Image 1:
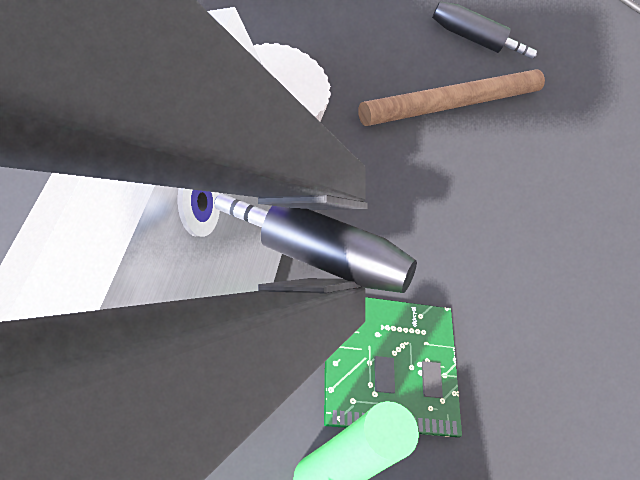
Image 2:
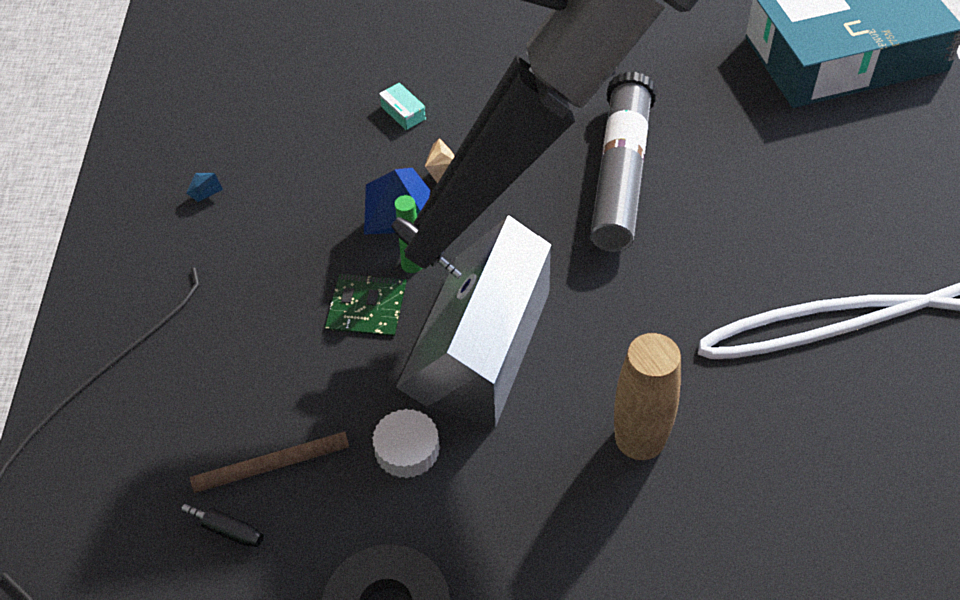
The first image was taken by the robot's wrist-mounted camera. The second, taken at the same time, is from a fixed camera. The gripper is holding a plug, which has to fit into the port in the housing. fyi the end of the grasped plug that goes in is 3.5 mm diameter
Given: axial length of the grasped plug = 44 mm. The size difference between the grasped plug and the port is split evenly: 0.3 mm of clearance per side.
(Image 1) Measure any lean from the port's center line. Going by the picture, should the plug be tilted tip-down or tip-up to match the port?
tip-down
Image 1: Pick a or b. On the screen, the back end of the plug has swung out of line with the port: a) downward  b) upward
a
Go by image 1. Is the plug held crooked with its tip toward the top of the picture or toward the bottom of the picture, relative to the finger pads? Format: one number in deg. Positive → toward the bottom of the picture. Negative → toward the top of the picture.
-20
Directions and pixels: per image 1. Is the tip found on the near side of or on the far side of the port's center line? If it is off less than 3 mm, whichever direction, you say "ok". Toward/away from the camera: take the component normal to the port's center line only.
ok
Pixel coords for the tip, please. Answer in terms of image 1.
(217, 200)
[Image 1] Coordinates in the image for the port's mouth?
(202, 201)
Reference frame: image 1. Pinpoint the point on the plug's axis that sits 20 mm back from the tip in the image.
(300, 233)
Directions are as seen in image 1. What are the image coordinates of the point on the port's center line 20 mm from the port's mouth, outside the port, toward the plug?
(286, 199)
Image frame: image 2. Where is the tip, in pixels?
(460, 276)
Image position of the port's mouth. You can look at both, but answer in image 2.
(465, 285)
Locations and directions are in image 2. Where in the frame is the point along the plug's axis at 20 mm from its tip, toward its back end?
(430, 251)
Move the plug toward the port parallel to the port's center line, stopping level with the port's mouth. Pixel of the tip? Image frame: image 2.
(468, 282)
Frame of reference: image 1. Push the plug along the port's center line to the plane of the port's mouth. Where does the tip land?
(196, 201)
